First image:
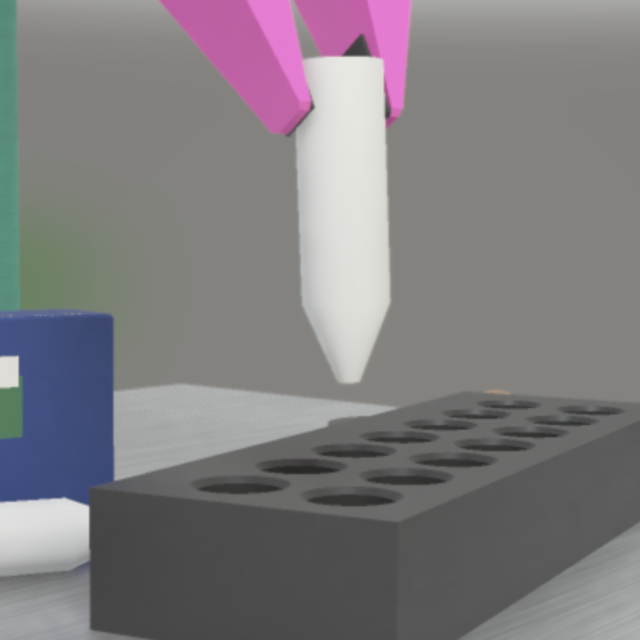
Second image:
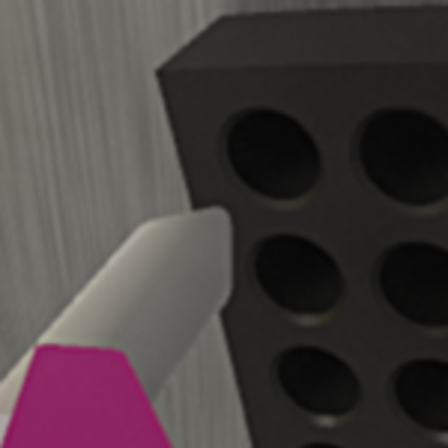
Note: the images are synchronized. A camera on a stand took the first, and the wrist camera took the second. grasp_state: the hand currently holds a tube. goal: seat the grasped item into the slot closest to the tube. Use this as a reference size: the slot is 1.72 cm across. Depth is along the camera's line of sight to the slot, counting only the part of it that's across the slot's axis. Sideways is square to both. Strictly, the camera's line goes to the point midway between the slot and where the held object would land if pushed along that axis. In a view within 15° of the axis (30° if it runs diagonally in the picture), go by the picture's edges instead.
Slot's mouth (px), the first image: (351, 496)
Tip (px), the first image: (348, 381)
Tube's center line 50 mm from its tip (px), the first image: (339, 108)
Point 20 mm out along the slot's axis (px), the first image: (352, 390)
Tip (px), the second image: (218, 219)
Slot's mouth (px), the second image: (269, 159)
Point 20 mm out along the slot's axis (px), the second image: (221, 217)
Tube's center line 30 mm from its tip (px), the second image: (131, 329)
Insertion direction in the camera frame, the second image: [0.50, -0.63, 0.60]
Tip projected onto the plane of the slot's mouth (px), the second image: (271, 155)
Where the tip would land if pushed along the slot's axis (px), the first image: (347, 496)
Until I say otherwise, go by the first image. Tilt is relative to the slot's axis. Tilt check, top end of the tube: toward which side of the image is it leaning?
Left
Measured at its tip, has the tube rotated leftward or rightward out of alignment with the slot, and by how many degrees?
Rightward, 2°
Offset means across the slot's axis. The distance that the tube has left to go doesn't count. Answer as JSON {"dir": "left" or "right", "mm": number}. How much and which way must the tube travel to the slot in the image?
{"dir": "right", "mm": 0.7}
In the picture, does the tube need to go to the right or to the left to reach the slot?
It needs to go to the right.
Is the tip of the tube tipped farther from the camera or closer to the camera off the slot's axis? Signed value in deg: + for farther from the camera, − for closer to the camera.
0
